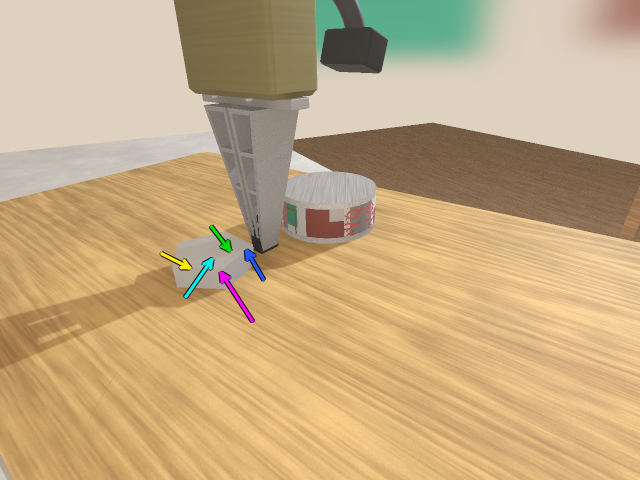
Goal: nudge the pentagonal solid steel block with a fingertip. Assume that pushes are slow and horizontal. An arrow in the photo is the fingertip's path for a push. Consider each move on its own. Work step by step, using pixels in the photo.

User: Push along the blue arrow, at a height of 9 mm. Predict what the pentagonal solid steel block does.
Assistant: Center of mass: (212, 259)
Path: (263, 279) to (246, 250)
Looking along the push, its line passes 25 mm right of the center of mass.
Pushing on the right turns it counterclockwise.
Answer: It slides, and turns counterclockwise by about 30° (seen from above).

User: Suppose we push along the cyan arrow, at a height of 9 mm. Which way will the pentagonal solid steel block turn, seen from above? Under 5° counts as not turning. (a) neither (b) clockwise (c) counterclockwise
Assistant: Center of mass: (212, 259)
Path: (185, 296) to (211, 259)
The line of the push goes through the center of mass.
That leaves almost no lever to turn it.
Answer: a

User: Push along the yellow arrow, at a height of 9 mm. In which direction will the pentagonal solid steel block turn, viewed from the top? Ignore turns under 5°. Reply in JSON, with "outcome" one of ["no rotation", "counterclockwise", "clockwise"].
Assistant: Center of mass: (212, 259)
Path: (161, 253) to (189, 267)
Looking along the push, its line passes 17 mm right of the center of mass.
Pushing on the right turns it counterclockwise.
Answer: {"outcome": "counterclockwise"}
